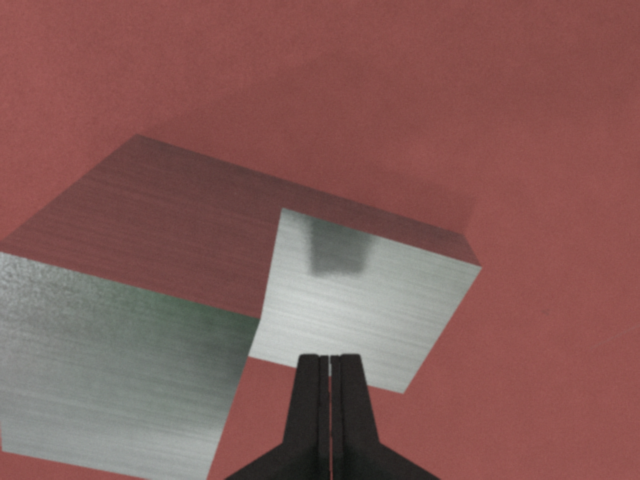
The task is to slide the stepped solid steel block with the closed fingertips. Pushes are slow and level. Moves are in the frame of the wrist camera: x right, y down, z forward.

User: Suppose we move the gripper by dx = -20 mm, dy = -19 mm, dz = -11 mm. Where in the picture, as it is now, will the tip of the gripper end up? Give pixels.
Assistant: (233, 301)

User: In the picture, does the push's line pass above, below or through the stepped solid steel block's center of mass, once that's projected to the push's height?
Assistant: Above it

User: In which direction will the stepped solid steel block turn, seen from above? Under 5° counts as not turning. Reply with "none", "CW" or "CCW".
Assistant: CCW

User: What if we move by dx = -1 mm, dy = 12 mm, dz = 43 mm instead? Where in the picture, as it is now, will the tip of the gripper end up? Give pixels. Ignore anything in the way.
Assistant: (322, 374)

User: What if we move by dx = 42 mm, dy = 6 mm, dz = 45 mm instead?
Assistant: (454, 352)

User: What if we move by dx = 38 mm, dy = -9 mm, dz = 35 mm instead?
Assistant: (450, 314)

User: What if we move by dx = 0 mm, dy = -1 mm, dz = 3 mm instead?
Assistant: (329, 370)
